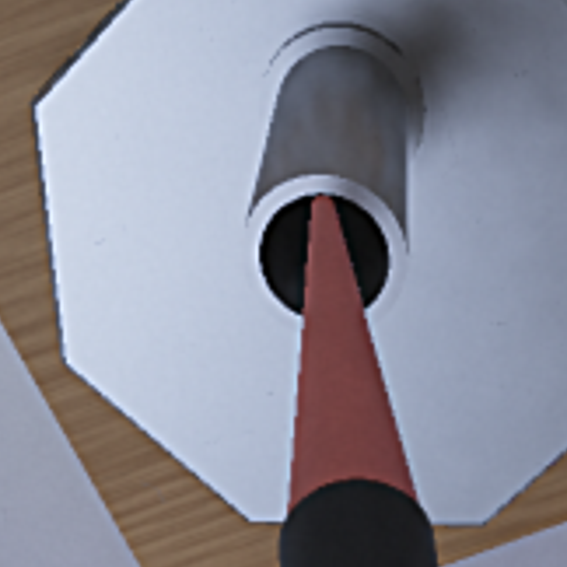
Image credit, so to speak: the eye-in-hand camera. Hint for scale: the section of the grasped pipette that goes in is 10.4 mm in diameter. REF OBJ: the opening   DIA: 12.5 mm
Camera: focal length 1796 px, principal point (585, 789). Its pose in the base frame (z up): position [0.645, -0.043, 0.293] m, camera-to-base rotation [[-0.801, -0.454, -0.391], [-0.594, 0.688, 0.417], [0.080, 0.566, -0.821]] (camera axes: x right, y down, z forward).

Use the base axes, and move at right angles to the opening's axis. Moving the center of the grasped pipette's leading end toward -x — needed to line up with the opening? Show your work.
Move to the right ≈ 0.8 mm, along [-0.91, -0.42, 0.00]
Move away from the viewer ≈ 5.2 mm, along [-0.42, 0.91, 0.00]
x: 0.8 × -0.91 + 5.2 × -0.42 = -2.9 mm
Final answer: yes
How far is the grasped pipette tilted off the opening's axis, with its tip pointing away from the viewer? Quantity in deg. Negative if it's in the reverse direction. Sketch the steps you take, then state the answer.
Tip at (323, 205)
50 mm back along its center line: (354, 513)
If it were straight, that would be at (295, 413)
The difference has a component of 94.8 px away from the viewer
At about 12.56 px/mm, that's 94.8 / 12.56 = 7.5 mm
Its tail end leans asin(7.5 / 50) = 9° that way, so its tip points toward the viewer
Final answer: -9
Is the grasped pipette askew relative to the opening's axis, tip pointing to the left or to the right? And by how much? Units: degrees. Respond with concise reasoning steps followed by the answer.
Tip at (323, 205)
50 mm back along its center line: (354, 513)
If it were straight, that would be at (295, 413)
The difference has a component of 72.1 px to the right
At about 13.82 px/mm, that's 72.1 / 13.82 = 5.2 mm
Its tail end leans asin(5.2 / 50) = 6° that way, so its tip points to the left
Final answer: 6° left
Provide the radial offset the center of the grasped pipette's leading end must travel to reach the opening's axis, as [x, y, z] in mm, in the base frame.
[-2.9, 4.4, 0.0]
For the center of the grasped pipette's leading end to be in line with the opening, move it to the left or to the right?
right
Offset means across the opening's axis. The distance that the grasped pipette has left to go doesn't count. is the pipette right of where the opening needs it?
no
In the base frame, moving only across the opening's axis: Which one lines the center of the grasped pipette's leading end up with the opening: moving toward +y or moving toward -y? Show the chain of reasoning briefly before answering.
Move to the right ≈ 0.8 mm, along [-0.91, -0.42, 0.00]
Move away from the viewer ≈ 5.2 mm, along [-0.42, 0.91, 0.00]
y: 0.8 × -0.42 + 5.2 × 0.91 = 4.4 mm
Final answer: +y
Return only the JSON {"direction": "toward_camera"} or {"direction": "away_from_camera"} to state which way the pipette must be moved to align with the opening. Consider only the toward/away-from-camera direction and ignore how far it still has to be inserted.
{"direction": "away_from_camera"}
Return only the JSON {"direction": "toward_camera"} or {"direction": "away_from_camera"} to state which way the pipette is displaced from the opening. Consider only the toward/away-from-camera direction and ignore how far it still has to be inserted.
{"direction": "toward_camera"}
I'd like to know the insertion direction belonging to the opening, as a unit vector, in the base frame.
[0.00, 0.00, -1.00]
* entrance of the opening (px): (324, 258)
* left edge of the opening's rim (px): (259, 247)
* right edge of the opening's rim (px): (389, 270)
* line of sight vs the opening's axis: 18°
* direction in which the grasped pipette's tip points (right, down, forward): [-0.15, -0.69, 0.71]
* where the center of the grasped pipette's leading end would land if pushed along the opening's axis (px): (323, 204)
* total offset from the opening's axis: 5.2 mm
